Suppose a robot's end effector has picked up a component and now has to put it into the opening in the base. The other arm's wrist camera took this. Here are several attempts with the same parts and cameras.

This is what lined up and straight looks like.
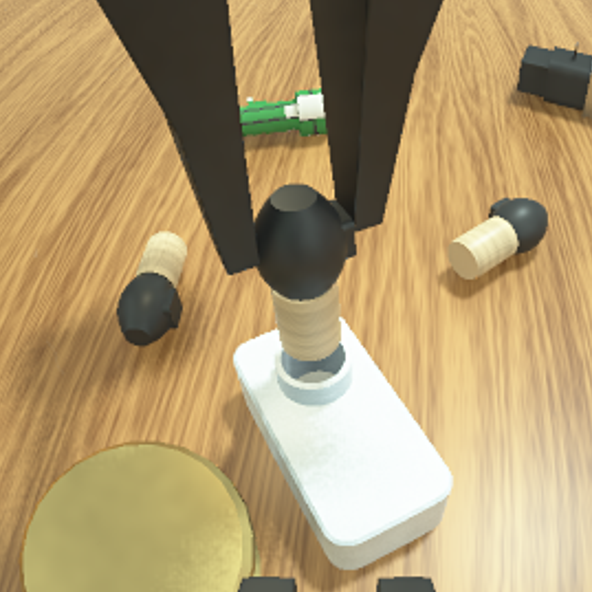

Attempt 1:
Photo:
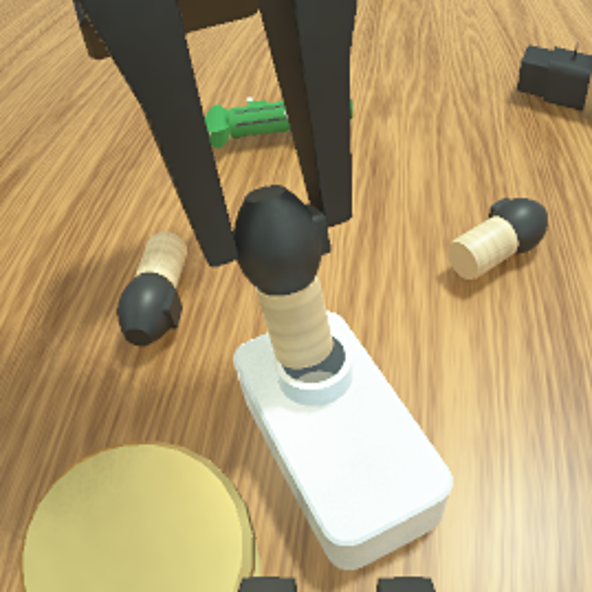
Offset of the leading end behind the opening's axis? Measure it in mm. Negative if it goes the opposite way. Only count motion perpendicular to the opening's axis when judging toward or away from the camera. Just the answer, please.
+0.6

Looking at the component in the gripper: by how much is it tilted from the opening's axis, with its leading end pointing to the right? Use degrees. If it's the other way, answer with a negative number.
+5

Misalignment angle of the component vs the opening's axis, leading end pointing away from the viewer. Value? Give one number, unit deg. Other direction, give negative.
-16

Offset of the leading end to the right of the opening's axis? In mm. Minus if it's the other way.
-2.0
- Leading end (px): (304, 350)
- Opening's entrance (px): (313, 356)
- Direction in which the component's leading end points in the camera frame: [0.17, 0.79, 0.58]

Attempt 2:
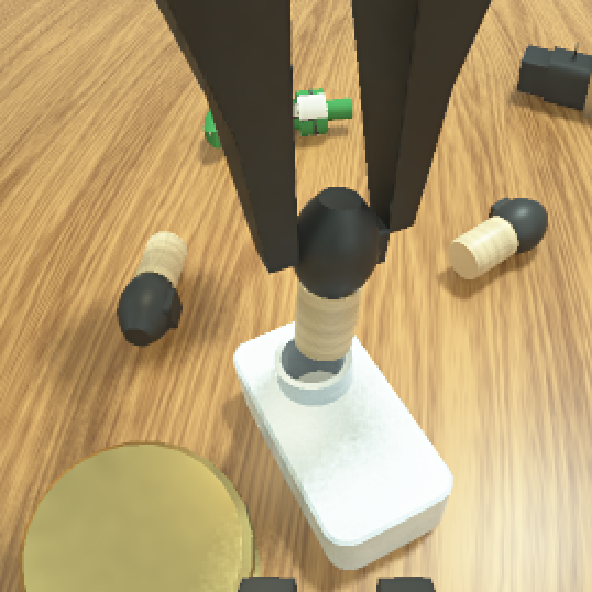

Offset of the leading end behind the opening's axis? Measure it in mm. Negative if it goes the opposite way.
+2.9

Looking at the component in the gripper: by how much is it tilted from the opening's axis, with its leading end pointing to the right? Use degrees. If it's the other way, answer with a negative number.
-9

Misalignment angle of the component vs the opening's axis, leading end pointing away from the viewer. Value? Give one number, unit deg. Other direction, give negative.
-3

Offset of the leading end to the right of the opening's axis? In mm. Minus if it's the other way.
+3.1
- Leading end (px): (323, 339)
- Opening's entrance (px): (313, 356)
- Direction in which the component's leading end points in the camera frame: [-0.10, 0.67, 0.73]

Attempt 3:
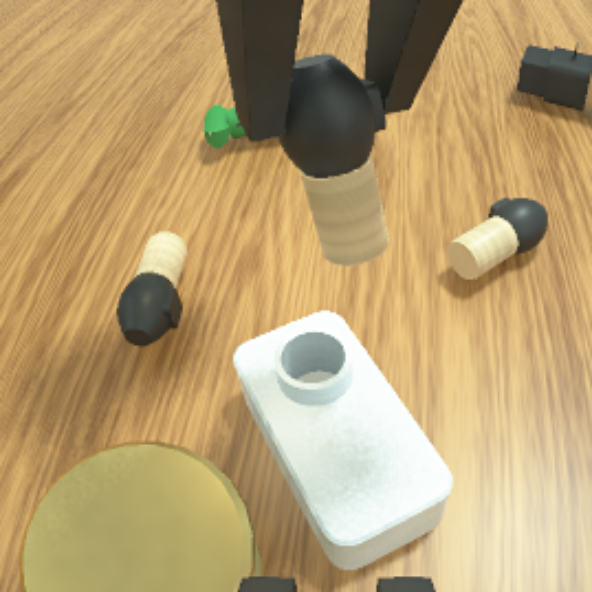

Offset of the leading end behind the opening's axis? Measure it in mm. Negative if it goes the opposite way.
+5.5

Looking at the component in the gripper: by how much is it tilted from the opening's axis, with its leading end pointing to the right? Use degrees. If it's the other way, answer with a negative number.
+9

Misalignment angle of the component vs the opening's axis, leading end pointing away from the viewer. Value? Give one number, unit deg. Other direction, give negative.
-12

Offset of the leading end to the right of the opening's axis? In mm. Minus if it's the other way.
+12.2
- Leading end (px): (356, 247)
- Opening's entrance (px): (313, 356)
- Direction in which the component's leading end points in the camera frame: [0.22, 0.75, 0.62]

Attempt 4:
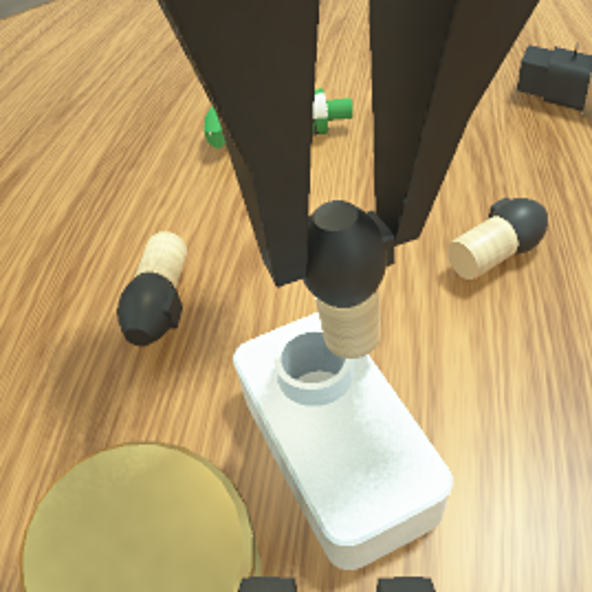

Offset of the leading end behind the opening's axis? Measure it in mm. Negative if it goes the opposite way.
+5.2

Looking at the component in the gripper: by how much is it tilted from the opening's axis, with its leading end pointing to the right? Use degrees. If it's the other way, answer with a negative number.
+4

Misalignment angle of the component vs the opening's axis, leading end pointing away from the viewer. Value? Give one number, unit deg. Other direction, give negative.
+4

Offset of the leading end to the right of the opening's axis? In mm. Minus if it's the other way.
+10.6
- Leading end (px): (352, 335)
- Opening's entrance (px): (313, 356)
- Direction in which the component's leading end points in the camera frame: [0.10, 0.56, 0.82]

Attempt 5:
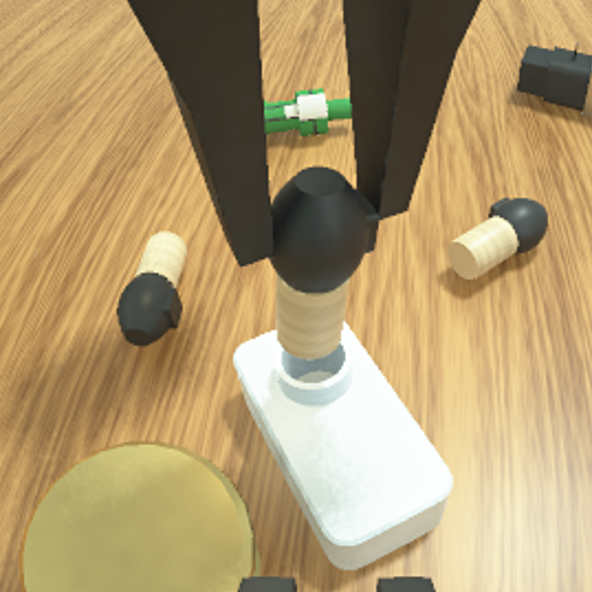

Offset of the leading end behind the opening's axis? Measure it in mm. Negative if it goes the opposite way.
-5.4

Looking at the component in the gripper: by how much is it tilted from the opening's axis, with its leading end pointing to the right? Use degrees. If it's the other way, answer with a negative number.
-7

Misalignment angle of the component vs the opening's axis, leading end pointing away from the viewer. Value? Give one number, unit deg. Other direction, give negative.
+1
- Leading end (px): (308, 334)
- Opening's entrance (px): (313, 356)
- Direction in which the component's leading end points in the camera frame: [-0.08, 0.62, 0.78]

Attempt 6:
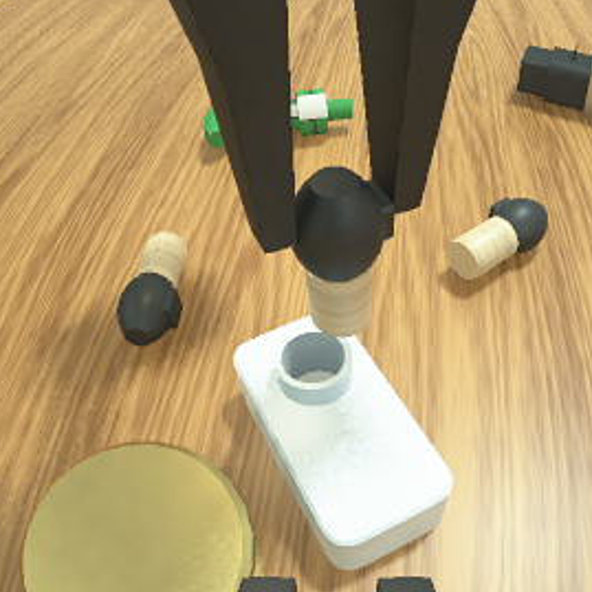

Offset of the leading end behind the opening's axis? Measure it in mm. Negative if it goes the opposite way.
+3.4

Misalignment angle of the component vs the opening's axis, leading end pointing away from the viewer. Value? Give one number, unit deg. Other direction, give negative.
+7

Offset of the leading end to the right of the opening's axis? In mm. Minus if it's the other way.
+8.1
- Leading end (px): (341, 313)
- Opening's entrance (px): (313, 356)
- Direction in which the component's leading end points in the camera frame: [0.04, 0.53, 0.85]

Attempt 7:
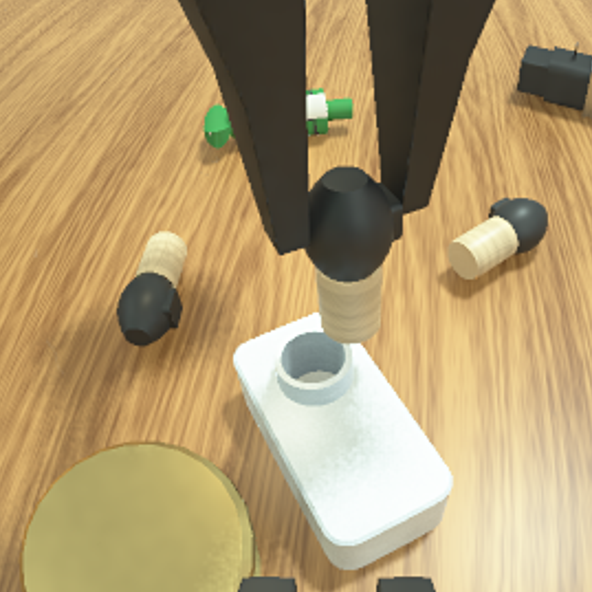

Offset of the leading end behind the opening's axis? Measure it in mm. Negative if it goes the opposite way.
+3.2

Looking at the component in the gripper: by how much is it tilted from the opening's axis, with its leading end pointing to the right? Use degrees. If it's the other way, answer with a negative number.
0

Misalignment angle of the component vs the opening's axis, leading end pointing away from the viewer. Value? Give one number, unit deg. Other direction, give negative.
0

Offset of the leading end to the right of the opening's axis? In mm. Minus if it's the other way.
+10.3
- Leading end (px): (351, 321)
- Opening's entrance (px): (313, 356)
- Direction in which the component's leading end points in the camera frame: [0.05, 0.62, 0.78]
